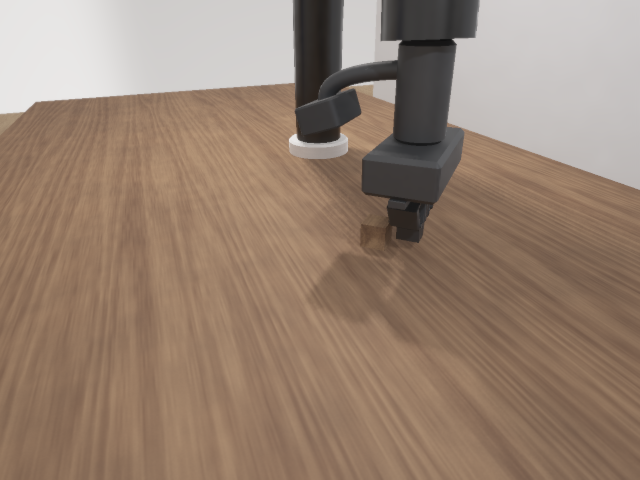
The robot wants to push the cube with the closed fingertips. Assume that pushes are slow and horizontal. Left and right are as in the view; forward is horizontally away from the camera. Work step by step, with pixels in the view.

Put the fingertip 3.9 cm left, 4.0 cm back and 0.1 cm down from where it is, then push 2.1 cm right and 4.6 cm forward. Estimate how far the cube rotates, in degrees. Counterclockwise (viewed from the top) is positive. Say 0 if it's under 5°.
Center of mass: (376, 232)
Path: (369, 261) to (387, 234)
Looking along the push, its line passes 1.1 cm right of the center of mass.
Pushing on the right turns it counterclockwise.
Answer: 26
